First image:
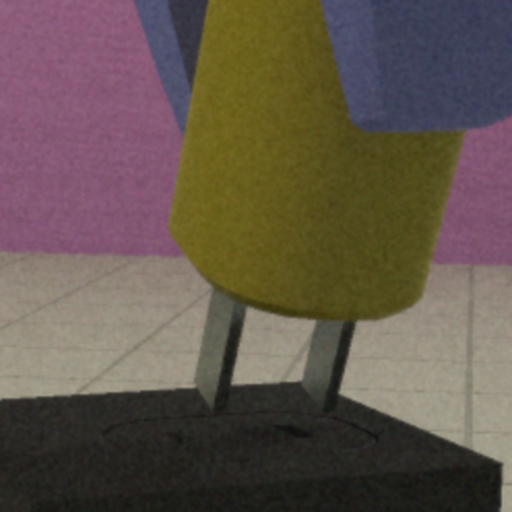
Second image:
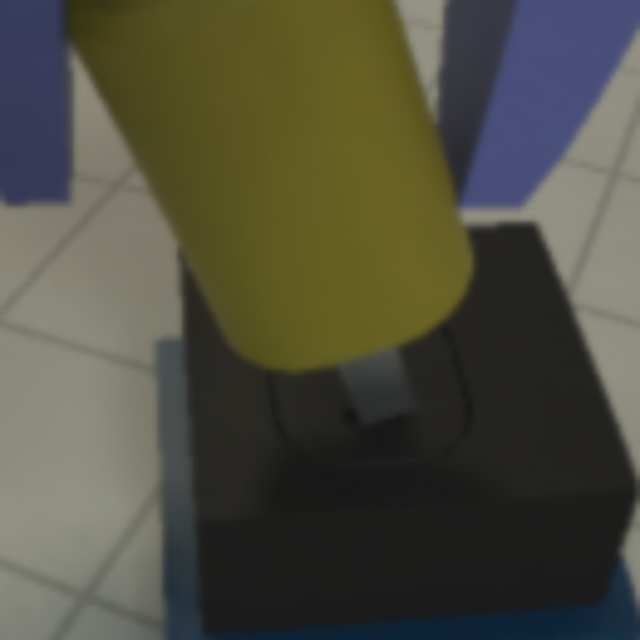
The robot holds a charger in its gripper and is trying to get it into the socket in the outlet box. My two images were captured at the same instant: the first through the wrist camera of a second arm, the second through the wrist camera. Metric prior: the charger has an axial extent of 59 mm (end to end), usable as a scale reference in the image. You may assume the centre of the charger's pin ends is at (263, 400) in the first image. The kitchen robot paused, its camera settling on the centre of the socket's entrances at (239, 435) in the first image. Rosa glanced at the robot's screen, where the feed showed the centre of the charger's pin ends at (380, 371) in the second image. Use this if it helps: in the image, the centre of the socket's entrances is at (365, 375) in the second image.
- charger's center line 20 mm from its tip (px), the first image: (301, 227)
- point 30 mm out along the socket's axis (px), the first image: (242, 150)
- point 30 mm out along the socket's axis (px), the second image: (377, 157)
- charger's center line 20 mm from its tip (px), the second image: (332, 247)
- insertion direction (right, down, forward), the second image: [0.10, 0.69, 0.71]
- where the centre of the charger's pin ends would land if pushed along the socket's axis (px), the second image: (379, 393)
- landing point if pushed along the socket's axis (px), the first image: (263, 431)
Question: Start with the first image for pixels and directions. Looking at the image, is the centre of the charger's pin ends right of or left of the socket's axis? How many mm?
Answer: 3 mm right
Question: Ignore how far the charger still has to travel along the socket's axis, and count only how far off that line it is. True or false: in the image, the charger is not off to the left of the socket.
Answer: True
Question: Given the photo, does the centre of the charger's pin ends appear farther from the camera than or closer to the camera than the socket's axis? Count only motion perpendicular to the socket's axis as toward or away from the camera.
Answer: farther
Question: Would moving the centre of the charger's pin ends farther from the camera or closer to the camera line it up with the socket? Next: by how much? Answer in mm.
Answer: 2 mm closer
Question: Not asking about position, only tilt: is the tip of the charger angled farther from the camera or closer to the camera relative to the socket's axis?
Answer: farther
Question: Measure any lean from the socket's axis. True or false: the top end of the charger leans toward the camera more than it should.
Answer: True
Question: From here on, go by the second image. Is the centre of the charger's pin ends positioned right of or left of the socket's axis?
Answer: right
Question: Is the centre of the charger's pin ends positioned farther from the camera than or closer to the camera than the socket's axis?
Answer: closer
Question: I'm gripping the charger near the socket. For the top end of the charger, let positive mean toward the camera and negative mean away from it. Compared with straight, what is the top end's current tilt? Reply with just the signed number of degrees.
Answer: 8
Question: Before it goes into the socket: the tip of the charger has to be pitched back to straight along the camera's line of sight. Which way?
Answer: Toward the lens
